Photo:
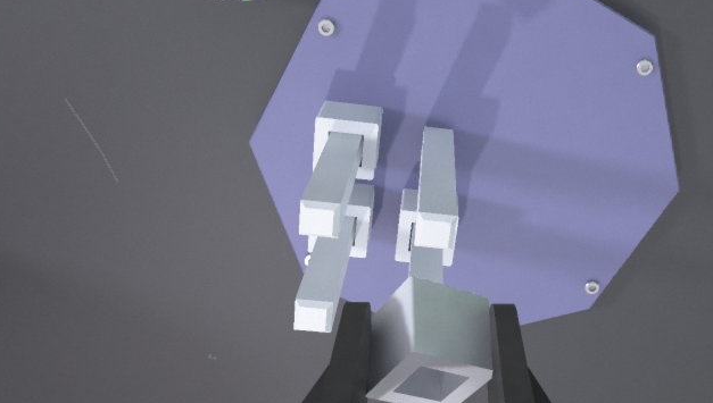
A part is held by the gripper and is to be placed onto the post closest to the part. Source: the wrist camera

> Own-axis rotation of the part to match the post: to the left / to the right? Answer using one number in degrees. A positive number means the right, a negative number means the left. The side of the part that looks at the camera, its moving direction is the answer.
-23
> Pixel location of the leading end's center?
(427, 309)
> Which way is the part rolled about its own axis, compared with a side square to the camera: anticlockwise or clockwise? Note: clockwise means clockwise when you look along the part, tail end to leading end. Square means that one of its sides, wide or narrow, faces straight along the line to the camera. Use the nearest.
clockwise
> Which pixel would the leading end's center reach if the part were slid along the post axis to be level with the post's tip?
(429, 245)
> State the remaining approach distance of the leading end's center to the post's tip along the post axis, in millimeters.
24.5 mm
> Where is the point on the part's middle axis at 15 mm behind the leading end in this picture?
(430, 381)
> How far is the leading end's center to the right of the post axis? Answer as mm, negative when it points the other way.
-1.3
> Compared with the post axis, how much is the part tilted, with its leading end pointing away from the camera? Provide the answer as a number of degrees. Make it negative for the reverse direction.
-22
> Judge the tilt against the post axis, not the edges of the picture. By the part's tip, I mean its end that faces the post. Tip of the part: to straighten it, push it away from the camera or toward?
Away
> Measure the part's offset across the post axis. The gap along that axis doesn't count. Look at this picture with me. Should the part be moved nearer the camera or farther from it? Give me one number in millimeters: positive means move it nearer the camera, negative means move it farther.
+3.3 mm
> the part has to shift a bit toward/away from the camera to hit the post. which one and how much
toward, 3.3 mm
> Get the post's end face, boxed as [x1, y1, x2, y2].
[420, 219, 451, 247]
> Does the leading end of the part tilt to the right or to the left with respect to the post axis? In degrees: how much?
left, 4°
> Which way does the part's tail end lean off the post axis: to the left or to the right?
right
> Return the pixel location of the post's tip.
(435, 233)
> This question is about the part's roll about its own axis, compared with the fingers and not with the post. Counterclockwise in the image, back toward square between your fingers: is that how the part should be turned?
Yes
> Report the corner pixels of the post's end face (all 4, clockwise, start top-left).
(423, 219), (451, 222), (447, 247), (420, 244)
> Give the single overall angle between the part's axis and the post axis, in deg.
22°
